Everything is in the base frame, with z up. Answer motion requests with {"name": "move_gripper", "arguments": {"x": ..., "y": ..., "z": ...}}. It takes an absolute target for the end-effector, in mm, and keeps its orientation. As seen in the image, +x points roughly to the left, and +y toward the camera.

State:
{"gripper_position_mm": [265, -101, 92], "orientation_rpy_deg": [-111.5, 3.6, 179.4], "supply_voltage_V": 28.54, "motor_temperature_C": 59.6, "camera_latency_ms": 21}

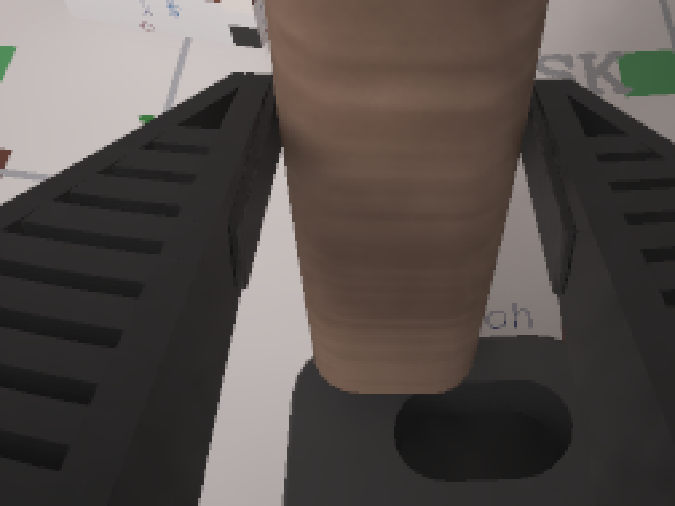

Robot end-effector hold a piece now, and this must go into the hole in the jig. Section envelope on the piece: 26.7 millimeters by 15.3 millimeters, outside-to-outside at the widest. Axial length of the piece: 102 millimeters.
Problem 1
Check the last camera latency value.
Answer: 21 ms
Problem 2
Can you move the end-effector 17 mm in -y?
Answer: {"name": "move_gripper", "arguments": {"x": 265, "y": -118, "z": 92}}
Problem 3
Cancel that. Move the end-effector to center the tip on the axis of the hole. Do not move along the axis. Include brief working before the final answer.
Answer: Now at [265, -101, 92]
Move by [-15, 13, 0]
x: 265 - 15 = 250
y: -101 + 13 = -88
z: 92 + 0 = 92
=> {"name": "move_gripper", "arguments": {"x": 250, "y": -88, "z": 92}}
